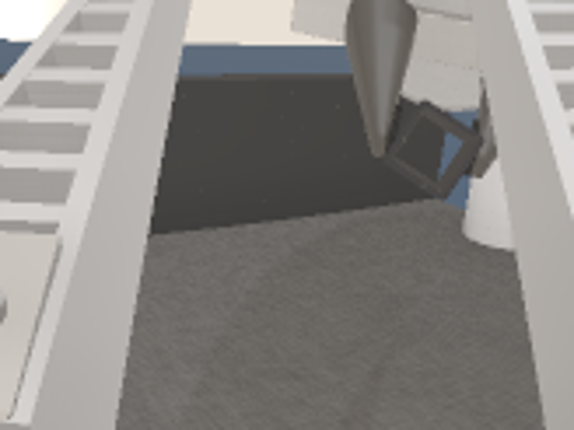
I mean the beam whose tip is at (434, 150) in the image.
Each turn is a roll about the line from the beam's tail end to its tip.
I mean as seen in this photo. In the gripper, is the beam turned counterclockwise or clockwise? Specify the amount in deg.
22 degrees clockwise

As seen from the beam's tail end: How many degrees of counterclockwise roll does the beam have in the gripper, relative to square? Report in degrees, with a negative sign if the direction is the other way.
22

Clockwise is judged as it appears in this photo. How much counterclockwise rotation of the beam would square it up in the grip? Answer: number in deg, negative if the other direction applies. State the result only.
22
